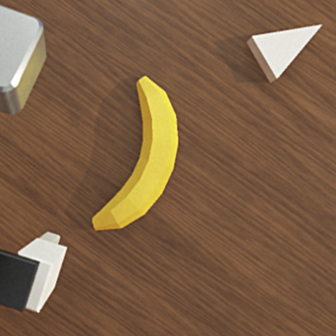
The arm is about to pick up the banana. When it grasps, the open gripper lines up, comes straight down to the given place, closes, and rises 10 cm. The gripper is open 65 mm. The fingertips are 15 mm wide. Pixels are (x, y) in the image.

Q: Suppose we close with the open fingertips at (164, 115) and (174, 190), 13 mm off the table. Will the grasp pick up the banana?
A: No.
